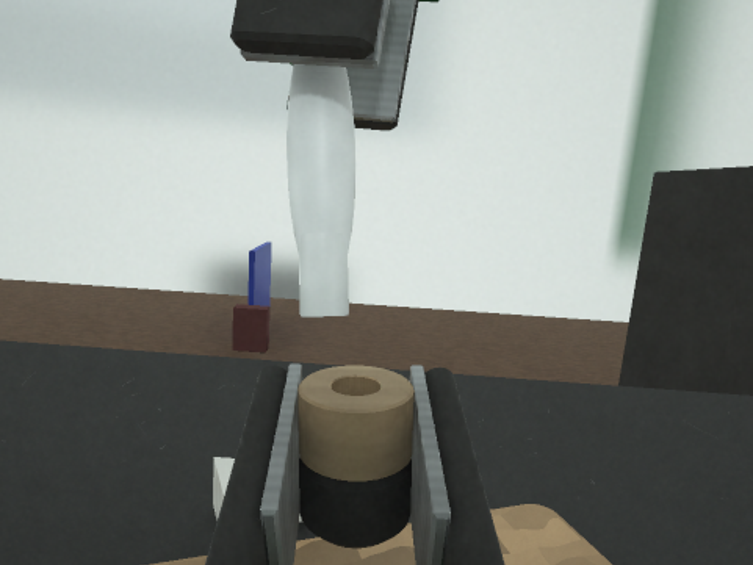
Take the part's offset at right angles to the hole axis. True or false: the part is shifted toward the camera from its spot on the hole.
False

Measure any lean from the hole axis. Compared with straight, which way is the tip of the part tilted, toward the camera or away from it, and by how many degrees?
Toward the camera, 13.5°

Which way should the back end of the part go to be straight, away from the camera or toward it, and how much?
Toward the camera, 13.5 degrees.

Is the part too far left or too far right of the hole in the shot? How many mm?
Left, 5 mm
